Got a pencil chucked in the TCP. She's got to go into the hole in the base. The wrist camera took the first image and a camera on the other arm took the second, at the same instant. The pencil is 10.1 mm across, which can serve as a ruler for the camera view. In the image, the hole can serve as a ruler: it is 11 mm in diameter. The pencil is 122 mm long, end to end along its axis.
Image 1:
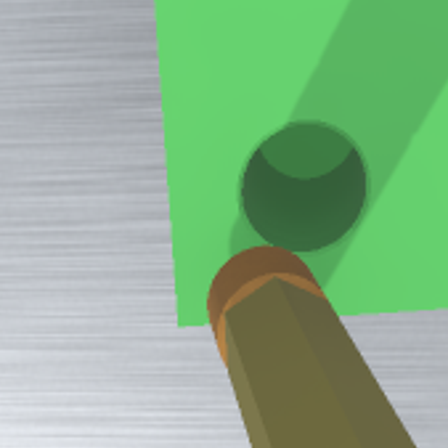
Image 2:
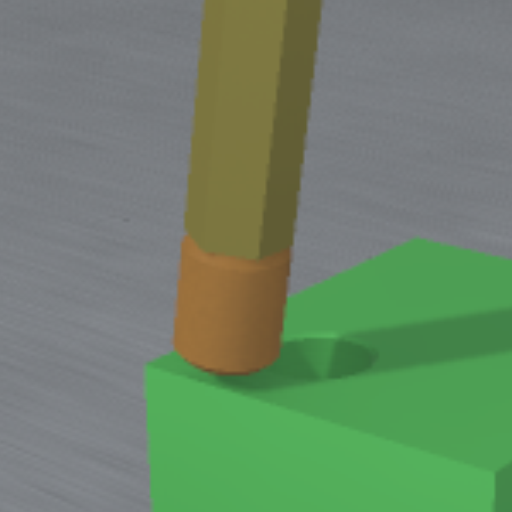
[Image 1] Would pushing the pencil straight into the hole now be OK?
No. Swing the pencil's back end 8° left, pivoting on its leading end. Shift the pencil 3 mm right and 9 mm toward the top of the picture. Then push it straight in.
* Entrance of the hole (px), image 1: (303, 190)
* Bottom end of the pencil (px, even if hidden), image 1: (261, 299)
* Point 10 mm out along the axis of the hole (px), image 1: (302, 216)
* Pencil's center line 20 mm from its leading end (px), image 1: (289, 363)
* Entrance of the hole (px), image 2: (317, 355)
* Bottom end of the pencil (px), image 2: (225, 355)
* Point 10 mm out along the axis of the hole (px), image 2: (316, 258)
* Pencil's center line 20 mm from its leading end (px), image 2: (246, 157)
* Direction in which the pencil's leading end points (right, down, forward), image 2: [-0.15, 0.88, 0.44]
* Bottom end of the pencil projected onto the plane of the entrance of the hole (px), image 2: (226, 375)
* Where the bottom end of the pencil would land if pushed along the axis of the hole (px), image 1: (261, 293)
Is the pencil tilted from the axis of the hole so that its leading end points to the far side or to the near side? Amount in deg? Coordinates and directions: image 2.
5° to the far side
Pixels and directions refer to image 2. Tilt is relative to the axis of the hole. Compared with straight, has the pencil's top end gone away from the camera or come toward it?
Toward
